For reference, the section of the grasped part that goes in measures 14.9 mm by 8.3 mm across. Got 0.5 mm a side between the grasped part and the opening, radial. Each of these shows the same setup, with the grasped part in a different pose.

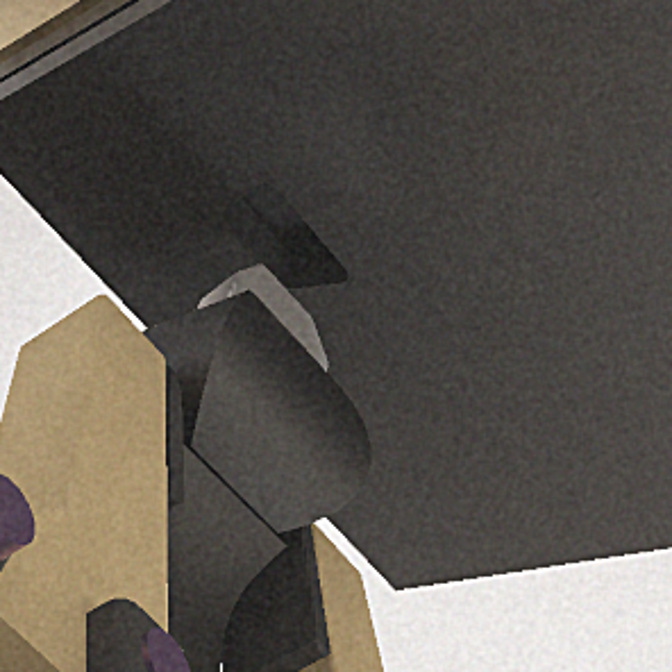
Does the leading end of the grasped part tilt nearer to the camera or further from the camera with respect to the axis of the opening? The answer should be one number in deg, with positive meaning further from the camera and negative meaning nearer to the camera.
0
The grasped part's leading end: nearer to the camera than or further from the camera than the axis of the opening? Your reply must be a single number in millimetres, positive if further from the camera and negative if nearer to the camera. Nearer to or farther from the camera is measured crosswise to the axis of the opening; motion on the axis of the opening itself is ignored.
-2
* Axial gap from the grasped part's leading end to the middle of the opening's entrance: 10 mm

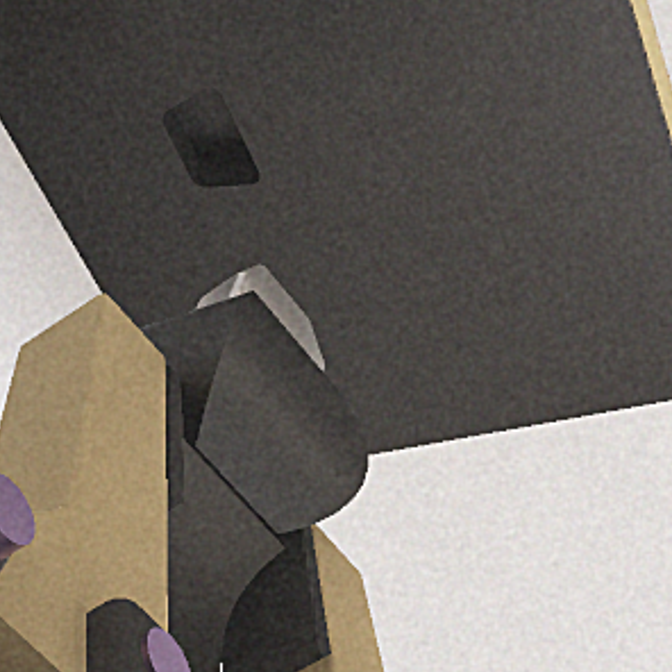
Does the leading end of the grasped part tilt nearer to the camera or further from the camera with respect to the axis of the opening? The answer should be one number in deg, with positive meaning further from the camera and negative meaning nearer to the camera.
-8
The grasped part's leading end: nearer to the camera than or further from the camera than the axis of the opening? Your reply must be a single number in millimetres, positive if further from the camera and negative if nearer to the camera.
-7
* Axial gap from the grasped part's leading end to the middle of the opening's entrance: 37 mm

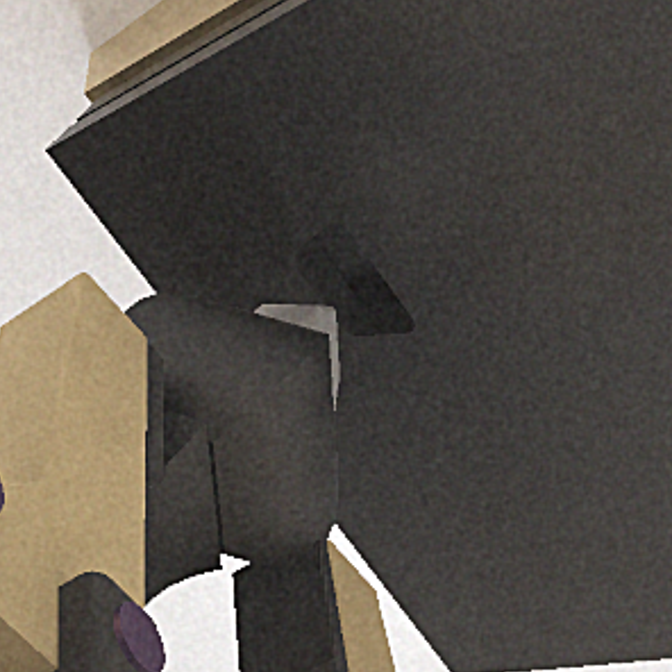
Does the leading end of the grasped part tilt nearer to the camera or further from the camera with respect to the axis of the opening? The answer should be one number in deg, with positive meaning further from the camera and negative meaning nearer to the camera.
2
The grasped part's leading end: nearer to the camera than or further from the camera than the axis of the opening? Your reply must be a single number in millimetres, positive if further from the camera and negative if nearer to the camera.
-2
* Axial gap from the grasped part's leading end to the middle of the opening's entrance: 12 mm

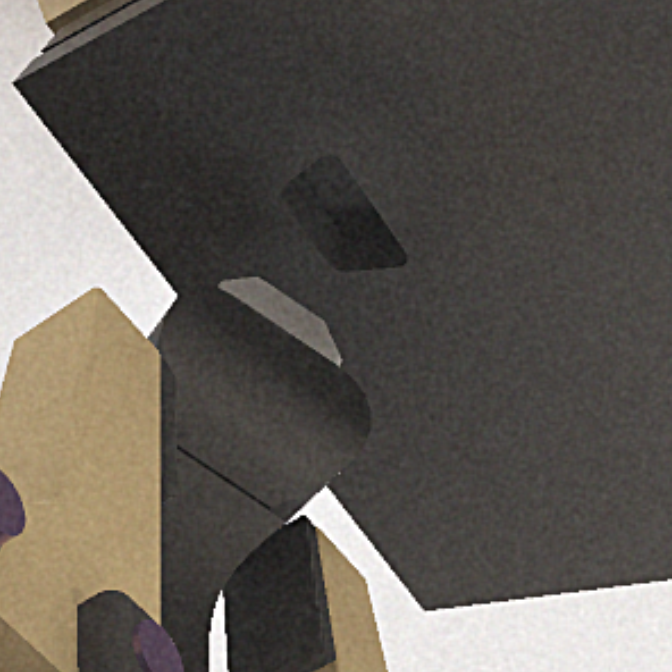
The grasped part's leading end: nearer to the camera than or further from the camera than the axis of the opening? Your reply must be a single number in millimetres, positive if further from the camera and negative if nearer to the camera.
6
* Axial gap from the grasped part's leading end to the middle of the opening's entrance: 11 mm

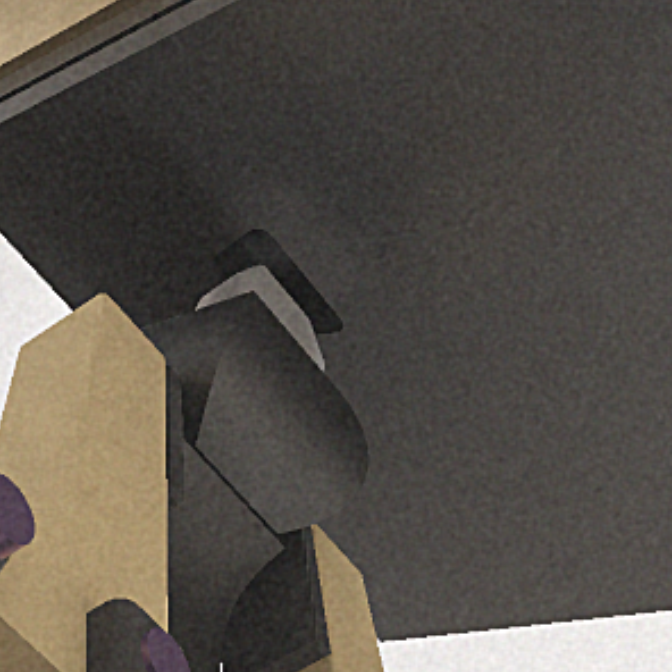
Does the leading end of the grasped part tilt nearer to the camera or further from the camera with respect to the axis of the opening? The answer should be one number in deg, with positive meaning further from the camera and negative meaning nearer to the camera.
0
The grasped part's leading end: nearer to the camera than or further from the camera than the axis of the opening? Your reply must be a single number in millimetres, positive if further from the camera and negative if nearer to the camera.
0
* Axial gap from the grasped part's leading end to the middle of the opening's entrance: 2 mm

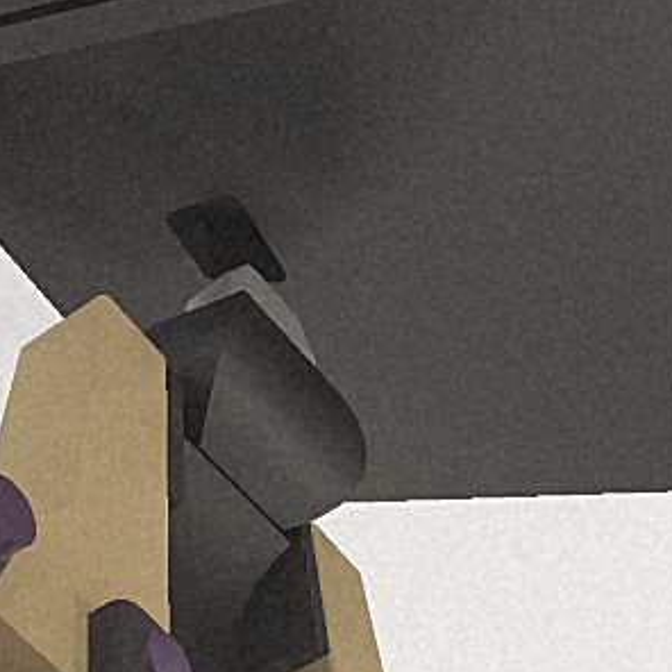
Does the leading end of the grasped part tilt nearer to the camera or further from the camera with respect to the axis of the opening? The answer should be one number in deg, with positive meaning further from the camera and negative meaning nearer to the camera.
10
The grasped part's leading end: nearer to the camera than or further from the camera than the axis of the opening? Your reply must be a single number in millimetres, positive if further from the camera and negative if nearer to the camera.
3
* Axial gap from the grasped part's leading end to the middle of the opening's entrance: 4 mm

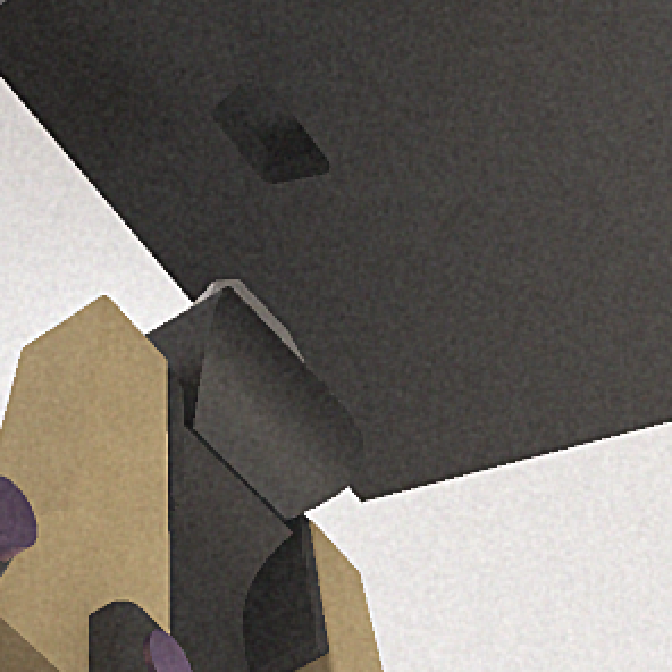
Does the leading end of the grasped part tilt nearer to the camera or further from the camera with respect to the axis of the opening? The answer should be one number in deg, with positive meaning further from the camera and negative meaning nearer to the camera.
5
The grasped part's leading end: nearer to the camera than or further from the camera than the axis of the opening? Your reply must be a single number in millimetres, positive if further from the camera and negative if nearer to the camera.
4
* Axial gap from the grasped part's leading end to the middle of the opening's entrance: 26 mm

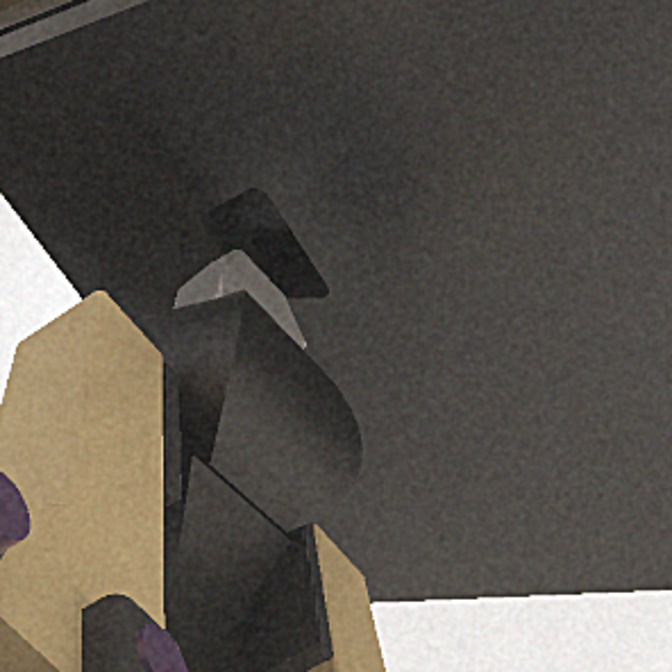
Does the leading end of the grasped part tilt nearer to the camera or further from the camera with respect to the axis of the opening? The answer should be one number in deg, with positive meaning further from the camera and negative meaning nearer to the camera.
-5
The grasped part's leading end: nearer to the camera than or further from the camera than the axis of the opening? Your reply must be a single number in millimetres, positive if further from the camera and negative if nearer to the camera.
2
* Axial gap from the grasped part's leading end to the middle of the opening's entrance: 3 mm
